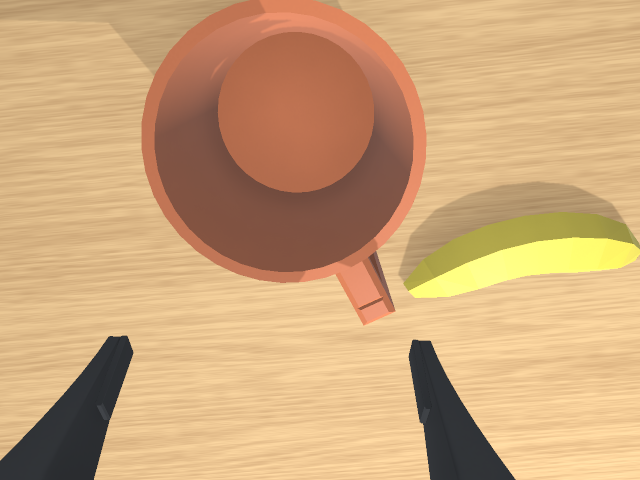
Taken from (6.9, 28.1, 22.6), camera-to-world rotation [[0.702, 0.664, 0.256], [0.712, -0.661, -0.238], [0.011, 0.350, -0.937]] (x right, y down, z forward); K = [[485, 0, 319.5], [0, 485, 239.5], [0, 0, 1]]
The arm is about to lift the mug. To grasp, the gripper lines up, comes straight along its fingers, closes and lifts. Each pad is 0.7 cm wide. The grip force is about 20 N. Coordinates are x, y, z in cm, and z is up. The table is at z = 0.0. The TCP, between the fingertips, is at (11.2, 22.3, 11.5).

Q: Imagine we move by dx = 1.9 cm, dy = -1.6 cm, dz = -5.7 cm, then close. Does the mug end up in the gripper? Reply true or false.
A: false

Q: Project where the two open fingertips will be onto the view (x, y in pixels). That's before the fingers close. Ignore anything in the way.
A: (196, 318) and (384, 321)

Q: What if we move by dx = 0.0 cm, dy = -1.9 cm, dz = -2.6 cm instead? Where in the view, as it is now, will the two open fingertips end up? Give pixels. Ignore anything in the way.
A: (123, 334) and (351, 337)

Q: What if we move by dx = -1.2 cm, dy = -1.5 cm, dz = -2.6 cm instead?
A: (101, 303) and (335, 307)
